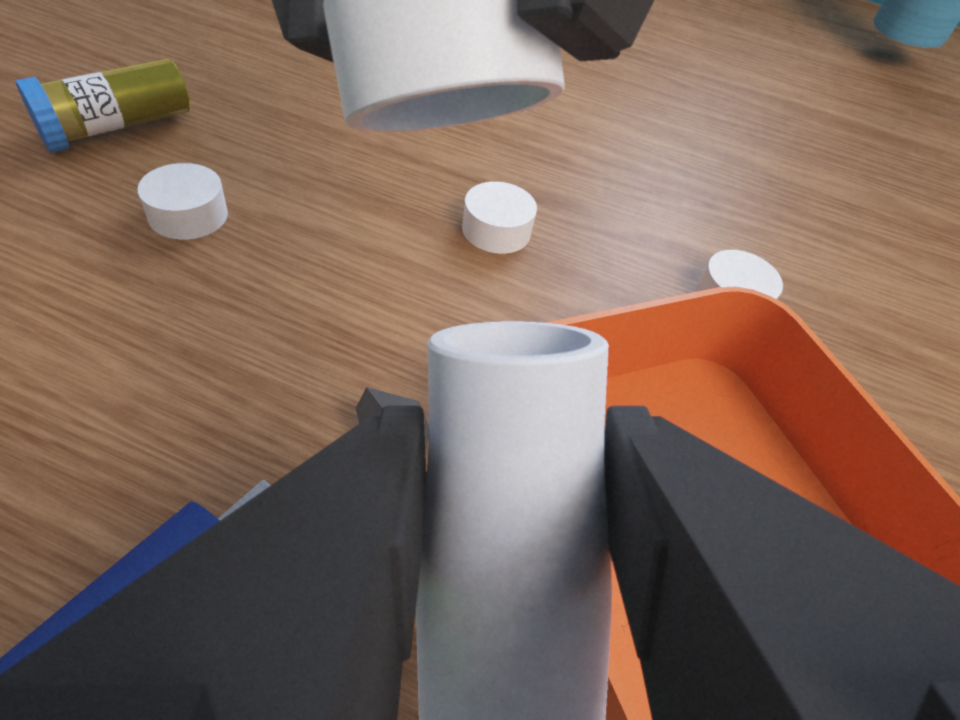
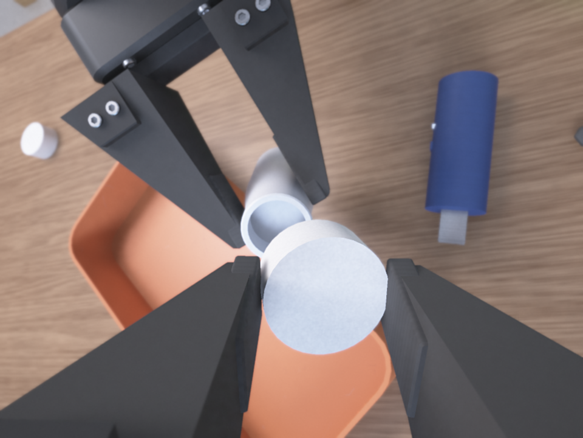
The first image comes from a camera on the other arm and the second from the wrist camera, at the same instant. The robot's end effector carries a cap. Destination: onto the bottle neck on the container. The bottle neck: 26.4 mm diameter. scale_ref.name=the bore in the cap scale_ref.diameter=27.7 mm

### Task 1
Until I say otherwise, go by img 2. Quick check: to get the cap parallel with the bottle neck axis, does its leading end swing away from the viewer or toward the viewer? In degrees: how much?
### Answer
toward, 2.4°
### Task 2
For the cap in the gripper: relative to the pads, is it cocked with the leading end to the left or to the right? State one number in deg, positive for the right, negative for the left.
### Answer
-10.6
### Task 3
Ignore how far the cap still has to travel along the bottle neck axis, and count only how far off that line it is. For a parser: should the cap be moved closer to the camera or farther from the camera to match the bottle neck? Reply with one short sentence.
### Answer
It should be moved closer to the camera.
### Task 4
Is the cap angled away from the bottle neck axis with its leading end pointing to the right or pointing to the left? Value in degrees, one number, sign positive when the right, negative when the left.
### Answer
-8.7
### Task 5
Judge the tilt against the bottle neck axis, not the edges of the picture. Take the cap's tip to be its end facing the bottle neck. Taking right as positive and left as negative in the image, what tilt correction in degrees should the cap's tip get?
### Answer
8.7°
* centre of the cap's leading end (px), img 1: x=455, y=109
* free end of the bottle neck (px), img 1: x=517, y=338
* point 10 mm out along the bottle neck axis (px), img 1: x=518, y=269
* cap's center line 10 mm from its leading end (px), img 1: x=444, y=35
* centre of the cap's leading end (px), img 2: x=314, y=273
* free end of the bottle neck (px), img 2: x=277, y=228
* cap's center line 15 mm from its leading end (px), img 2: x=327, y=297
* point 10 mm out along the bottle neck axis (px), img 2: x=276, y=239
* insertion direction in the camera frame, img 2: [-0.01, -0.32, 0.95]
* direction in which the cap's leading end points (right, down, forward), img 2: [-0.16, -0.28, 0.95]
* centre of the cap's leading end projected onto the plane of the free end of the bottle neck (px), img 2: x=308, y=232
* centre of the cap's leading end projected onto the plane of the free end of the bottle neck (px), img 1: x=457, y=328
